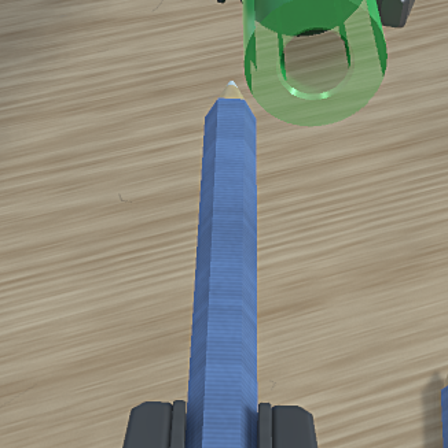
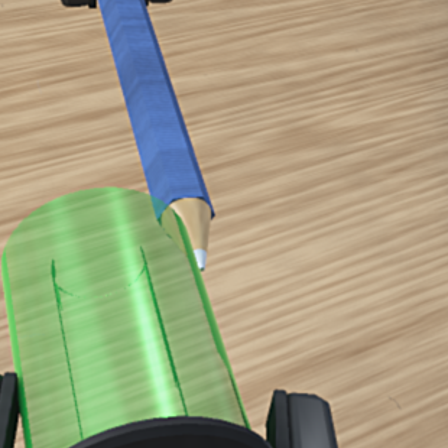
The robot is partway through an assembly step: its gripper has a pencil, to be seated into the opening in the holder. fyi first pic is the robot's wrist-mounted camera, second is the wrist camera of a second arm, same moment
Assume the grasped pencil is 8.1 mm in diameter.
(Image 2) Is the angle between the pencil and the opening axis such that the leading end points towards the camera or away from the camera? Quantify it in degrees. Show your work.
Leading end at (201, 269)
50 mm back along its center line: (137, 54)
If it were straight, that would be at (130, 50)
The difference has a component of 5.4 px away from the camera
At about 5.38 px/mm, that's 5.4 / 5.38 = 1.0 mm
Its back end leans asin(1.0 / 50) = 1° that way, so its leading end points towards the camera
=> towards, 1°
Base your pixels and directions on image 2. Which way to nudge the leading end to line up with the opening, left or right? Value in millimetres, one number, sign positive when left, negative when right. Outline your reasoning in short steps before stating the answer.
Leading end at (201, 269), opening at (97, 261)
Gap along the axis ≈ 0.2 mm
Pushed straight in, it lands at (202, 270)
Its miss has a component of 98.4 px right
Scale that way ≈ 8.02 px/mm
Offset = 98.4 / 8.02 = 12.3 mm
=> 12.3
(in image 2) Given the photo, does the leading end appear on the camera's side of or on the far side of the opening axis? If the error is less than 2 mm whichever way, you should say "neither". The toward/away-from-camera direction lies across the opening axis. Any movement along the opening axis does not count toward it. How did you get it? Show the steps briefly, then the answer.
Image 2: leading end at (201, 269), opening at (97, 261)
Image 1: leading end at (231, 82), opening at (315, 64)
Let g be the gap along the axis, d the offset away from image 2's camera, and s the offset to the right in image 2
s ≈ 12.3 mm
In image 2 it looks -3.9 mm out along the axis: 0.71 g - 0.7 d + 0.05 s = -3.9
In image 1 it looks 0.6 mm out along the axis: 0.51 g + 0.78 d - 0.38 s = 0.6
Solving: g = 0.2 mm, d = 6.6 mm
=> far side
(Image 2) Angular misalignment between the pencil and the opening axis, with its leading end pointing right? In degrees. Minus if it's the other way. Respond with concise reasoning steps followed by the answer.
Leading end at (201, 269)
50 mm back along its center line: (137, 54)
If it were straight, that would be at (130, 50)
The difference has a component of 5.5 px right
At about 6.19 px/mm, that's 5.5 / 6.19 = 0.9 mm
Its back end leans asin(0.9 / 50) = 1° that way, so its leading end points left
=> -1
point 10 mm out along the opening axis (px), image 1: (320, 99)
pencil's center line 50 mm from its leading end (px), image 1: (225, 300)
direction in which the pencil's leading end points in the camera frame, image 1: [0.00, -0.77, 0.64]
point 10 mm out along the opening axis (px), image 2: (85, 206)
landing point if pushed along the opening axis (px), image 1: (231, 82)
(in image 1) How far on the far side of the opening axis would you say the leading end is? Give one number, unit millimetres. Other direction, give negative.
1.9
